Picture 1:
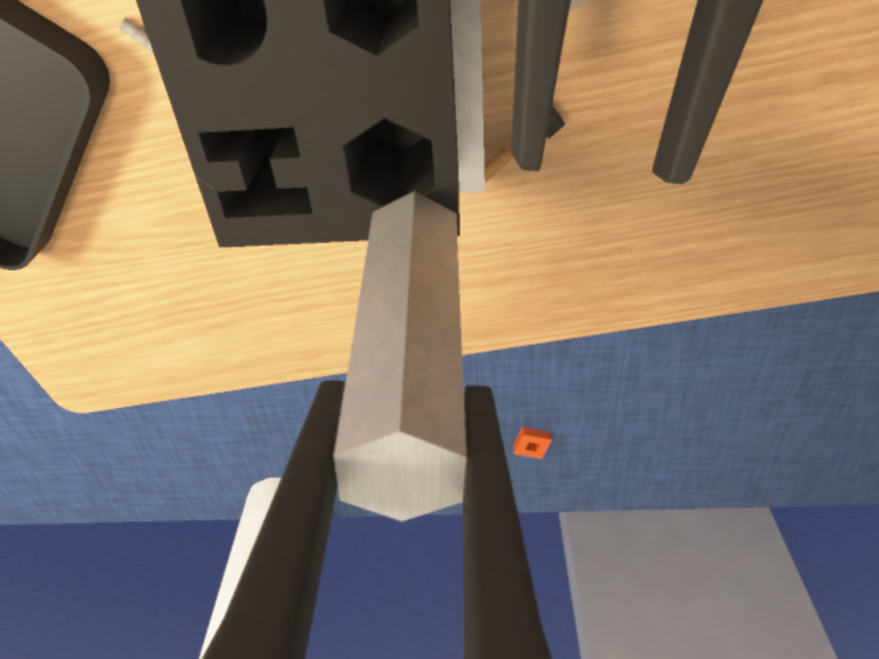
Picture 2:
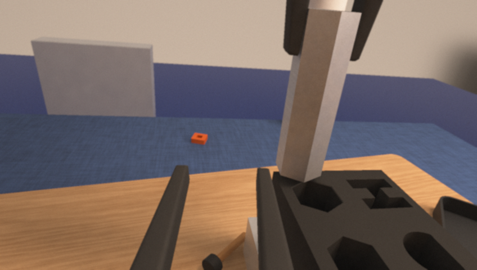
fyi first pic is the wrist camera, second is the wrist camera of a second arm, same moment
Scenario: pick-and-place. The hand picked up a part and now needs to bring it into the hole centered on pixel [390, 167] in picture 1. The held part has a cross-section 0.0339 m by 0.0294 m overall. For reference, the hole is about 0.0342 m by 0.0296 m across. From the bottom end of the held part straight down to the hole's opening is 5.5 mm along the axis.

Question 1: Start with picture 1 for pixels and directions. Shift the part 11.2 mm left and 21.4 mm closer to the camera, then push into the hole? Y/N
No. Turn the part 5.0° counterclockwise, as seen from its rear end. Then make that move, and guide it straight in.
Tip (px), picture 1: [414, 233]
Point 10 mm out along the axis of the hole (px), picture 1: [388, 181]
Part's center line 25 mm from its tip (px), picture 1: [412, 274]
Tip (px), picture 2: [297, 168]
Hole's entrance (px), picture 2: [316, 194]
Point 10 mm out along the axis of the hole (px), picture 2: [320, 182]
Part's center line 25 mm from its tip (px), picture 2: [303, 138]
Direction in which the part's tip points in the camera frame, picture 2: [-0.08, 0.89, 0.45]
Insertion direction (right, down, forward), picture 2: [-0.09, 0.88, 0.46]
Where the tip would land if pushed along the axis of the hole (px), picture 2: [296, 175]
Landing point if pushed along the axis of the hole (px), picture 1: [415, 225]
